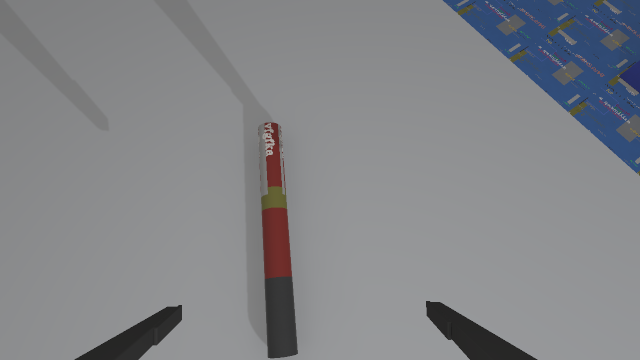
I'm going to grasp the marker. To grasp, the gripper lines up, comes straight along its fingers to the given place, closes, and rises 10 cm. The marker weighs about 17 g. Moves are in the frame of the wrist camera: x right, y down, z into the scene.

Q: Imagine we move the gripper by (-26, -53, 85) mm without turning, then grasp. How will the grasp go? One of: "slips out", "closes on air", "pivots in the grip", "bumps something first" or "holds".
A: holds

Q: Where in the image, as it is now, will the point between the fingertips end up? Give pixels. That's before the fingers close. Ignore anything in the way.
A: (271, 176)
